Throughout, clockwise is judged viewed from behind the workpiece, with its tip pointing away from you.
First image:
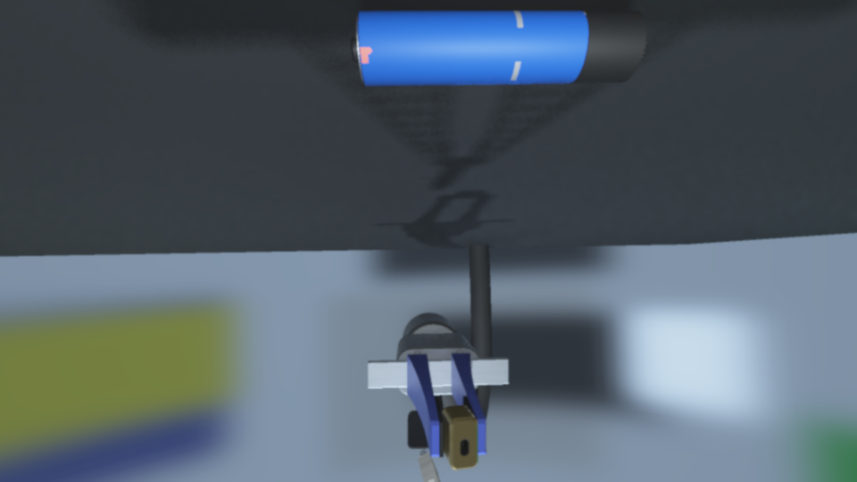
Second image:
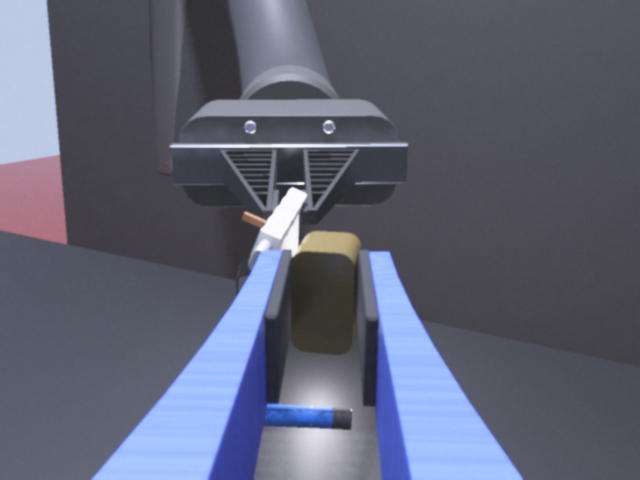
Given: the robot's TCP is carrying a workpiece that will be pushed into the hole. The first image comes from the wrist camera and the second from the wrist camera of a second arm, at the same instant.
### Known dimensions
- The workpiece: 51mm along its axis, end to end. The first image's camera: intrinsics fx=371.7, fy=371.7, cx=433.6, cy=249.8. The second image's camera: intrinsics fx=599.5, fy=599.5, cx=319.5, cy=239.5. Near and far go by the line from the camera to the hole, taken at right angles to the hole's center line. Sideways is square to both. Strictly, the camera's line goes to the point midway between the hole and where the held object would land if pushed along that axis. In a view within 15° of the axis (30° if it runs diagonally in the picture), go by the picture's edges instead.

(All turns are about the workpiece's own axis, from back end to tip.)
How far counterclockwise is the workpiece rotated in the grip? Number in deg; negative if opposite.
+22

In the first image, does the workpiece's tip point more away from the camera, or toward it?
away

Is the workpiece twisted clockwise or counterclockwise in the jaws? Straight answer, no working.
counterclockwise
